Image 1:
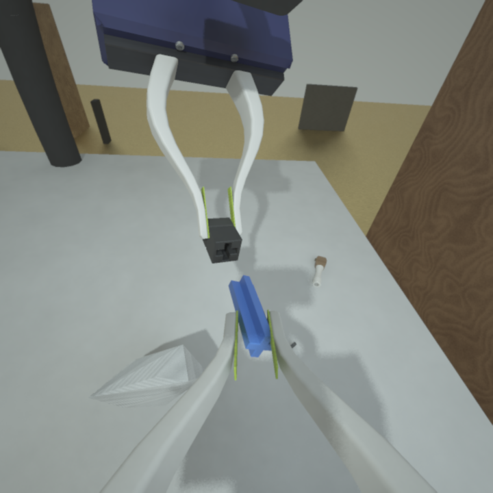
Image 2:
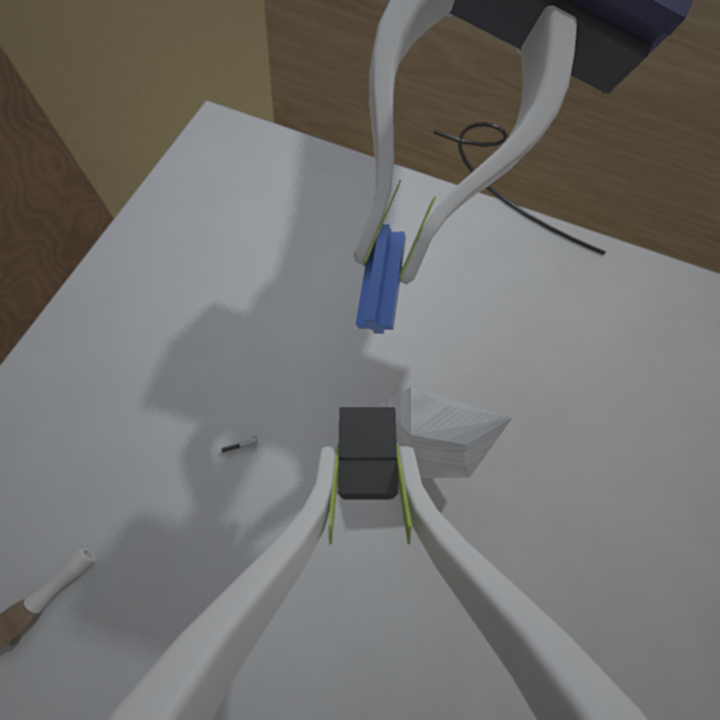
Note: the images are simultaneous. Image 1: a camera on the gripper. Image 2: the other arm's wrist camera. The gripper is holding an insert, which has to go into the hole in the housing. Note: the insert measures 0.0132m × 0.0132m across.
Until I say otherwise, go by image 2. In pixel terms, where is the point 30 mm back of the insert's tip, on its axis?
(385, 253)
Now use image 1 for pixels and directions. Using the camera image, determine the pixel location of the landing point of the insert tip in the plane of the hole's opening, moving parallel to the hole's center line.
(223, 248)
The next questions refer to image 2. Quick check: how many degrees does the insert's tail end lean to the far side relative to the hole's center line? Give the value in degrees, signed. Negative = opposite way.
-6
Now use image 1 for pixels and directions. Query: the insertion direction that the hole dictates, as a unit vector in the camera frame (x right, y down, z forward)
[-0.37, -0.63, 0.69]
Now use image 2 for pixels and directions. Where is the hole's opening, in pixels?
(366, 413)
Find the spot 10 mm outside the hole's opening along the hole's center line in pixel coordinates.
(366, 384)
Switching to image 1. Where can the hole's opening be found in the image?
(227, 252)
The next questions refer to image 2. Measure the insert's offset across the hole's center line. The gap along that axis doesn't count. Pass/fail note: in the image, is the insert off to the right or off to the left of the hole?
Off to the right
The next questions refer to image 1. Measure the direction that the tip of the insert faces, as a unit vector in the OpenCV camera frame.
[-0.24, -0.54, 0.80]
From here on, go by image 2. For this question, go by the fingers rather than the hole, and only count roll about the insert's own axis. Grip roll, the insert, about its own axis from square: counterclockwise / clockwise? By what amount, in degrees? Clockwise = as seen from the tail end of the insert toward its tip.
clockwise, 27°
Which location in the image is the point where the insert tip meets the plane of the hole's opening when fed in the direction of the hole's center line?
(375, 410)
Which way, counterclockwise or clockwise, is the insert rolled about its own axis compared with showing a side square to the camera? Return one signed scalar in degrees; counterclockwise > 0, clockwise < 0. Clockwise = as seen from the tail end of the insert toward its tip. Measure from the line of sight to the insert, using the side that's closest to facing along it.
-18
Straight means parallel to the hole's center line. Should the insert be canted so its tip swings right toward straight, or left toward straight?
Right
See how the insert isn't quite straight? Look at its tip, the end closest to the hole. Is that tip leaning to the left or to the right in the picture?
Left
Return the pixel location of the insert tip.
(374, 327)
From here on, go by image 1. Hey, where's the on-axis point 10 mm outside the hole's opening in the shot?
(232, 263)
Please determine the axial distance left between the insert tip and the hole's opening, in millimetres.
29.8 mm
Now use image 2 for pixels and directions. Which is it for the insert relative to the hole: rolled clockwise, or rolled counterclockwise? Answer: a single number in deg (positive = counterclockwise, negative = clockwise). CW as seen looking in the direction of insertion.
-17
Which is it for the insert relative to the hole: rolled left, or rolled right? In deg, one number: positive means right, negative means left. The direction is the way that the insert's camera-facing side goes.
-17
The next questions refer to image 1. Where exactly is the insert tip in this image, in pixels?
(240, 284)
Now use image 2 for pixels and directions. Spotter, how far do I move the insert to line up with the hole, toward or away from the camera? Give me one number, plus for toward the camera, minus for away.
-3.0 mm
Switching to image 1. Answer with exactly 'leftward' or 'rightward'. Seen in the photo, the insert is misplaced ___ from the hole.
leftward
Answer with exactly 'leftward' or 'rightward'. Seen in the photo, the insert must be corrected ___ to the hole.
rightward
